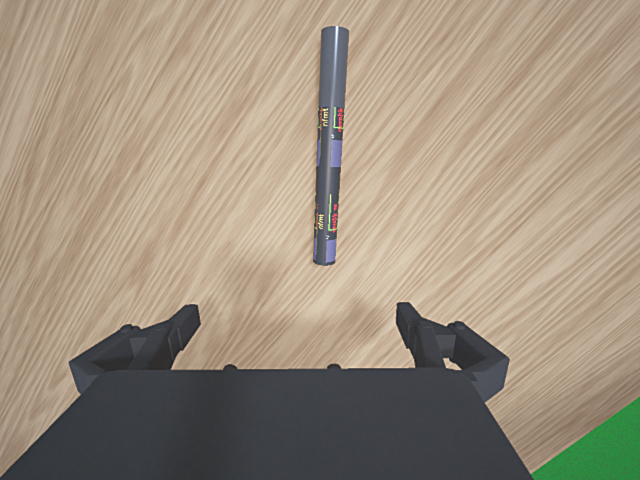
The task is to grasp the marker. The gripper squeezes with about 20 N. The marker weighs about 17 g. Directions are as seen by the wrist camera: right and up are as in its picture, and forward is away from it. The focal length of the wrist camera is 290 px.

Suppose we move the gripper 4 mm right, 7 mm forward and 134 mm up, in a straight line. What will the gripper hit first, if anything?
Nothing

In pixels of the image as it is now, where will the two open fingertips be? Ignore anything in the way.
(212, 69) and (400, 66)
